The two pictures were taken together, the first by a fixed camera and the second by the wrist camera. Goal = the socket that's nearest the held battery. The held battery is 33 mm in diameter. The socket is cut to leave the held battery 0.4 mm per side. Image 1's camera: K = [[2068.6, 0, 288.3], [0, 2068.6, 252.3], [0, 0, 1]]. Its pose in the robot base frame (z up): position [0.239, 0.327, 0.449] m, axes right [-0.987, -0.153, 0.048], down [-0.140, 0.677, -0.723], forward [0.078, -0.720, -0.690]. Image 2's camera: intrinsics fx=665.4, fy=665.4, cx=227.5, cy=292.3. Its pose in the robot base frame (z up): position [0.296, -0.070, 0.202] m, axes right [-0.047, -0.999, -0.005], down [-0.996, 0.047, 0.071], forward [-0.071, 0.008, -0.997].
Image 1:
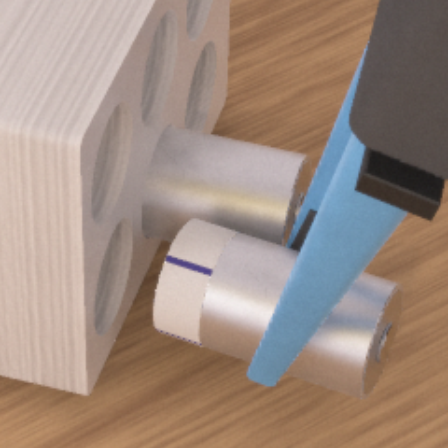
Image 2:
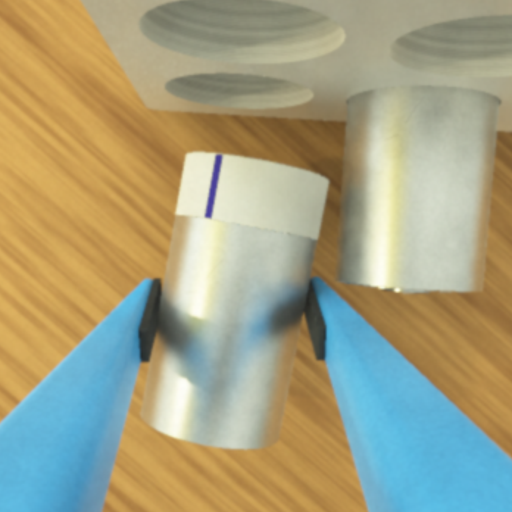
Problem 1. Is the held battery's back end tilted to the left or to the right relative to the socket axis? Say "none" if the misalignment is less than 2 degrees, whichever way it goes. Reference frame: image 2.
left

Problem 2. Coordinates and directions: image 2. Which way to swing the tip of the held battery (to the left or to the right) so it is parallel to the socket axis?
left

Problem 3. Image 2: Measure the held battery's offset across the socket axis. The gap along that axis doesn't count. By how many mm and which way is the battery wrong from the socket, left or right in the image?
5.3 mm right

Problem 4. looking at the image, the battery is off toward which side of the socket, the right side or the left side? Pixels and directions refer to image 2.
the right side
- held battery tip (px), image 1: (177, 274)
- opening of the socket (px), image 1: (113, 276)
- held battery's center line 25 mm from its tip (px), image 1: (260, 302)
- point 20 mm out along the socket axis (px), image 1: (183, 292)
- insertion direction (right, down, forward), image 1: [-0.96, -0.21, 0.16]
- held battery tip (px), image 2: (257, 167)
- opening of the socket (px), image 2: (238, 92)
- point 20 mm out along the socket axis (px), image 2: (233, 181)
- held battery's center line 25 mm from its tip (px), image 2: (237, 275)
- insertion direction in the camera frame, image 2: [0.06, -1.00, -0.07]
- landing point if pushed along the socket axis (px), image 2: (262, 93)
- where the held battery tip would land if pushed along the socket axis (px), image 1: (119, 262)
